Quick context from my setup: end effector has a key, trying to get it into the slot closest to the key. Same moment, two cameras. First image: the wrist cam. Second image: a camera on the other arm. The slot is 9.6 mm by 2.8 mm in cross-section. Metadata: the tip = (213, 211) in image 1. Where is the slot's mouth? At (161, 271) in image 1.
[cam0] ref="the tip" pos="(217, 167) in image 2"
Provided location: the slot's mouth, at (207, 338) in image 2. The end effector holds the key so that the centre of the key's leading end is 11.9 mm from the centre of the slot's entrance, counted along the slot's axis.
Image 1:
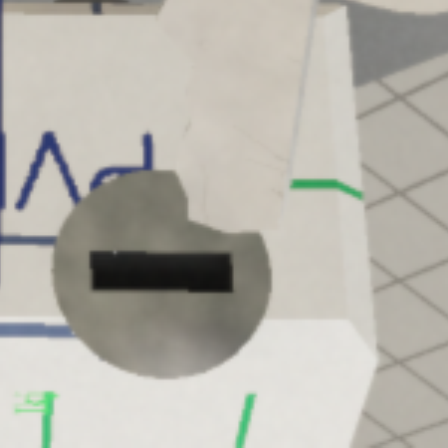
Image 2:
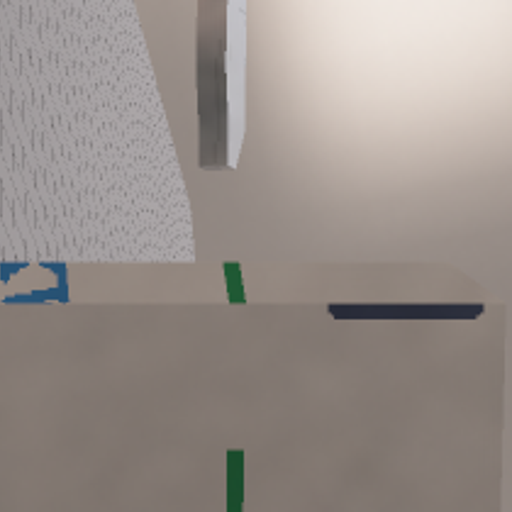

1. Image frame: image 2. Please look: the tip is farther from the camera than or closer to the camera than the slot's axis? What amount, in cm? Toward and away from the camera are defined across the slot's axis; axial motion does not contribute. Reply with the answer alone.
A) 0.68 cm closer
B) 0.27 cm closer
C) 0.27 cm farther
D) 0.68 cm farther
C
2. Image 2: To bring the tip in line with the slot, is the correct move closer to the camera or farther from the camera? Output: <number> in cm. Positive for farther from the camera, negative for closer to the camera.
-0.27
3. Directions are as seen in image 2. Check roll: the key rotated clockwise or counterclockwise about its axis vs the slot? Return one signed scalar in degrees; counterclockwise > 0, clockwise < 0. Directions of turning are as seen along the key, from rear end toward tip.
-21
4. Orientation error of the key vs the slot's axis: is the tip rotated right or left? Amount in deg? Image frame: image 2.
0°
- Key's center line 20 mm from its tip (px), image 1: (227, 62)
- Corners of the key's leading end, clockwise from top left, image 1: (198, 190), (238, 204), (228, 233), (188, 219)
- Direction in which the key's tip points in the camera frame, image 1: [0.05, 0.61, 0.79]
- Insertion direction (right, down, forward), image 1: [0.02, 0.60, 0.80]
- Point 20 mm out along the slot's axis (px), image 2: (211, 41)
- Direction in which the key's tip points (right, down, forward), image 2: [0.01, 0.99, 0.12]
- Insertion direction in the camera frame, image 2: [0.00, 1.00, 0.09]
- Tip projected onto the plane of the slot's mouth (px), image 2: (214, 340)
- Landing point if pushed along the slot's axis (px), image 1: (200, 285)
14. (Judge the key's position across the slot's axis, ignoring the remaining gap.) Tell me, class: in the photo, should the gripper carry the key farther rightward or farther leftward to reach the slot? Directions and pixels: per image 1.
It should carry it farther leftward.
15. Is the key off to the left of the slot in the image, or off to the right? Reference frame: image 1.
It's off to the right.
